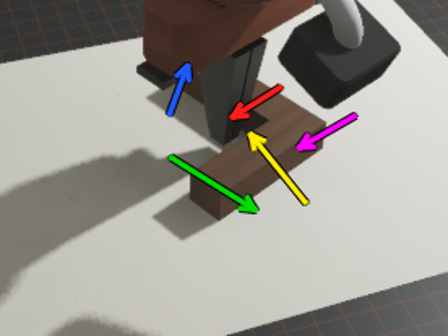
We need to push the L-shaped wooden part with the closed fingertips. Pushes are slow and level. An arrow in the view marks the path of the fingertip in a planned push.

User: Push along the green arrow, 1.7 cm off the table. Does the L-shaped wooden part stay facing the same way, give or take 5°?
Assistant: No
